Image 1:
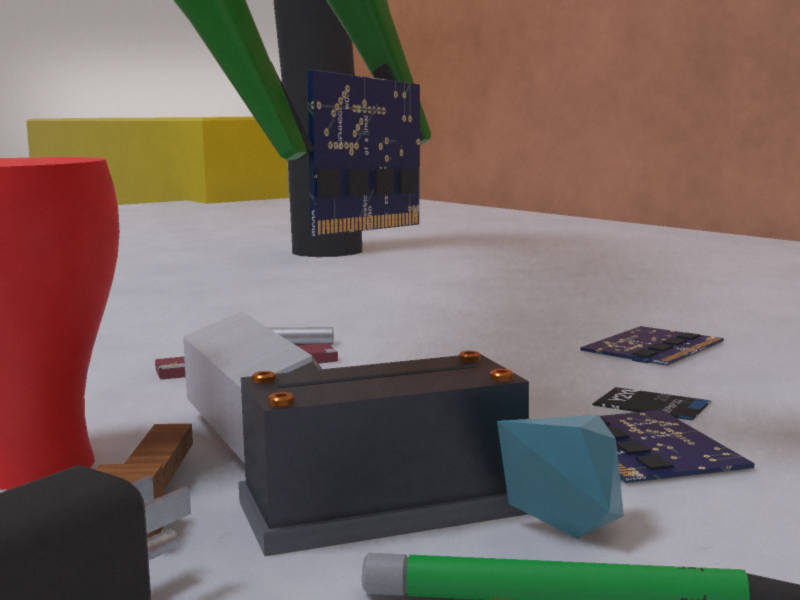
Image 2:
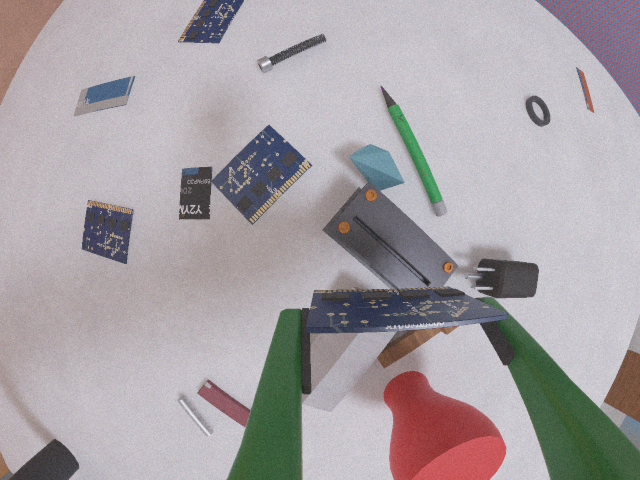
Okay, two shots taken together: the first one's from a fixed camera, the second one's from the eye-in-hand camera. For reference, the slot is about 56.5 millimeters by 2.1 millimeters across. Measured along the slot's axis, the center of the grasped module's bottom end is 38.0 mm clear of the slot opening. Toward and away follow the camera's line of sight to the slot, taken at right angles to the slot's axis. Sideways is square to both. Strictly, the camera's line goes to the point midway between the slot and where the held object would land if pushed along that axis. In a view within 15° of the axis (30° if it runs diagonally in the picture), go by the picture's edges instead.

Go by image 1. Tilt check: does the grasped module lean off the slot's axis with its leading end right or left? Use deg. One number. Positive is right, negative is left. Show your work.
Leading end at [369, 229]
30 mm back along its center line: [368, 124]
If it were straight, that would be at [367, 124]
The difference has a component of 1.7 px right
At about 3.54 px/mm, that's 1.7 / 3.54 = 0.5 mm
Its rear end leans asin(0.5 / 30) = 1° that way, so its leading end points left
Answer: -1
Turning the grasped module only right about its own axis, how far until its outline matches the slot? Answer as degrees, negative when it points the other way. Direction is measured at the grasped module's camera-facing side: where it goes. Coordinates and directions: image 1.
-41
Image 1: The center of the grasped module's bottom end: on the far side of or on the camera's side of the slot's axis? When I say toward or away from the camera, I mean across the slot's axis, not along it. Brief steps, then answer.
Image 1: leading end at [369, 229], slot at [381, 375]
Image 2: leading end at [384, 290], slot at [394, 252]
Let g be the gap along the axis, d the offset away from image 1's camera, and s the offset to the right in image 1
s ≈ -2.6 mm
In image 1 it looks 42.0 mm out along the axis: 0.96 g + 0.27 d = 42.0
In image 2 it looks -0.4 mm out along the axis: 0.3 g - 0.68 d - 0.67 s = -0.4
Solving: g = 38.1 mm, d = 20.0 mm
Answer: Far side
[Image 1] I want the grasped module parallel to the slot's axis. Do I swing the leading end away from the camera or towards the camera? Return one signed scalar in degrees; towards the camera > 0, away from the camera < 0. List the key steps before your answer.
If it were straight, the grasped module would be seen about 83° from end-on
It's seen about 86° from end-on
Its rear end leans 86 - 83 = 3° away from the camera, so its leading end points towards the camera
Answer: -3
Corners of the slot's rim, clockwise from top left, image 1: [280, 385], [473, 365], [476, 366], [282, 387]
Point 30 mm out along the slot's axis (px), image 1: [379, 268]
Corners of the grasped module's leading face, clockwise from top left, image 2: [316, 289], [446, 286], [446, 289], [316, 293]
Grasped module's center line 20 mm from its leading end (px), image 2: [397, 303]
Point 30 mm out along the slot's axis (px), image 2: [414, 256]
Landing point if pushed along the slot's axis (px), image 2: [366, 276]
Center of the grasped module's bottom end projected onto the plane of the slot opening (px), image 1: [372, 358]
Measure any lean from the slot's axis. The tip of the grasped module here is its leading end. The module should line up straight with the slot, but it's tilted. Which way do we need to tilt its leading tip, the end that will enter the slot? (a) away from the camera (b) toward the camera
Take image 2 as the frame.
b
